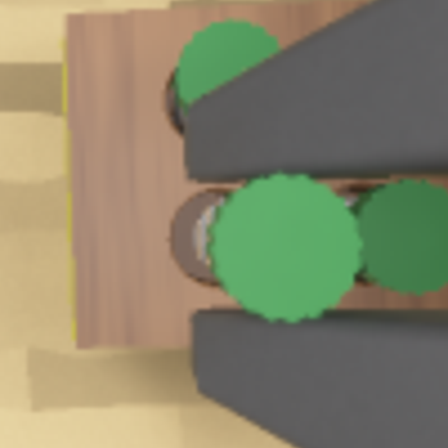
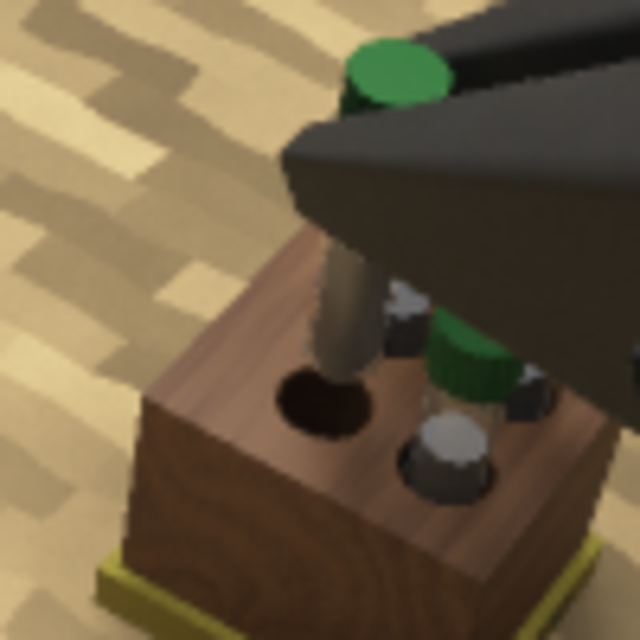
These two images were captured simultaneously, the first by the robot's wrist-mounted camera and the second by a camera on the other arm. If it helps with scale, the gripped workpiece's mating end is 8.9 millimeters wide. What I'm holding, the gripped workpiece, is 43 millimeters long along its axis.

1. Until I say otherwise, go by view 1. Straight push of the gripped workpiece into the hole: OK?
Yes. It's lined up and straight, so guide it straight in.
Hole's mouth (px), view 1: (220, 238)
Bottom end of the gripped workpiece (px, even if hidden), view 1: (234, 238)
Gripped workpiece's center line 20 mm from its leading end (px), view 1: (253, 241)
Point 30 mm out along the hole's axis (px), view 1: (246, 242)
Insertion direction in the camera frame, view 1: [0.10, 0.07, 0.99]
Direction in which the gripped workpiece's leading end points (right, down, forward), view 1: [0.10, 0.07, 0.99]
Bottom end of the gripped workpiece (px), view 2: (341, 358)
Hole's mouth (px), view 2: (325, 401)
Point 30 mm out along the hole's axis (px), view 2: (363, 215)
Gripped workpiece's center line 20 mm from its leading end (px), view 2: (367, 232)
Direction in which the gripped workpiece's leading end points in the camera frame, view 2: [-0.05, 0.61, 0.79]
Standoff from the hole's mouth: 7.9 mm
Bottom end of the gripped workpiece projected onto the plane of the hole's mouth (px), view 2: (332, 404)
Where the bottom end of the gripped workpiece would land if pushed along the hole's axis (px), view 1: (228, 237)
